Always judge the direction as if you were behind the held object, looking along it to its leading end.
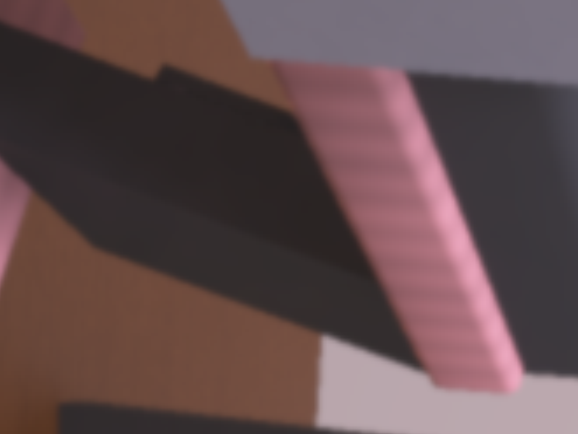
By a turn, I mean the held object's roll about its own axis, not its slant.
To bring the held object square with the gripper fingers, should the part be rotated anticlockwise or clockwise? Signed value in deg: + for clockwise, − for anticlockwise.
-16
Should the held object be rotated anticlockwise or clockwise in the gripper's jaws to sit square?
anticlockwise
